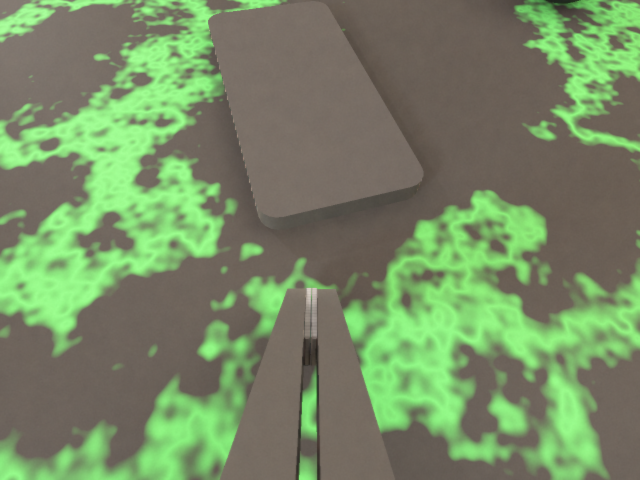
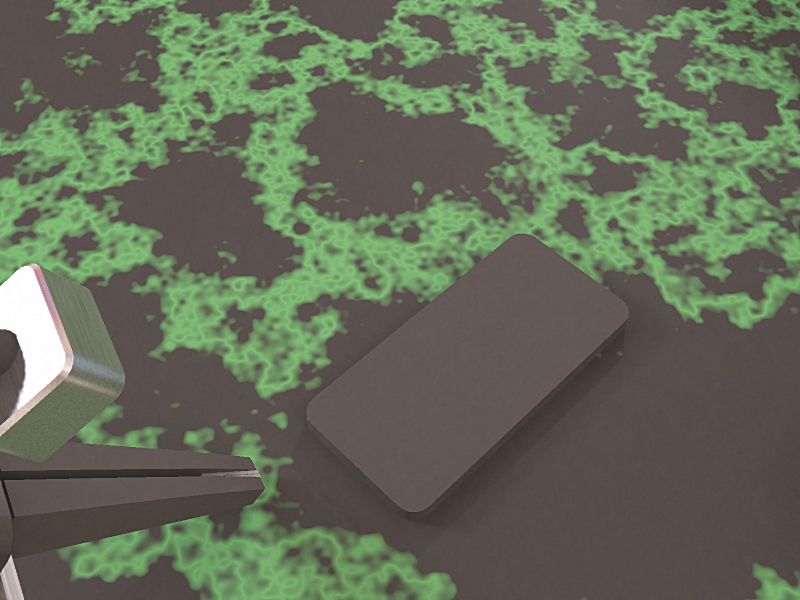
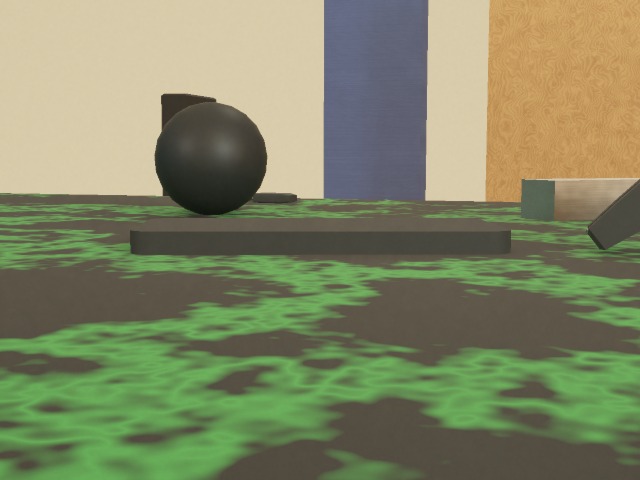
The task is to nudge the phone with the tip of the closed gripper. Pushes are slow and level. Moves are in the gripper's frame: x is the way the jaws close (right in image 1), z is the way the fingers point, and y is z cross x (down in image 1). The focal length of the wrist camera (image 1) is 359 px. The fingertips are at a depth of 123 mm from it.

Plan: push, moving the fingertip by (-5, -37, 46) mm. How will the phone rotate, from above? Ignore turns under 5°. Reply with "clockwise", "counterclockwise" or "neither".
neither

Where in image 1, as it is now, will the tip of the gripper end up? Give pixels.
(302, 168)

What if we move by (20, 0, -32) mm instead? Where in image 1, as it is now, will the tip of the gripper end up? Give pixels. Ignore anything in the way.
(385, 364)

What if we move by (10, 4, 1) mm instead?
(340, 307)

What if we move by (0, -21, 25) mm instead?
(313, 218)

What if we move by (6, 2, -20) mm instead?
(330, 339)

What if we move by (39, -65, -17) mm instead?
(483, 97)
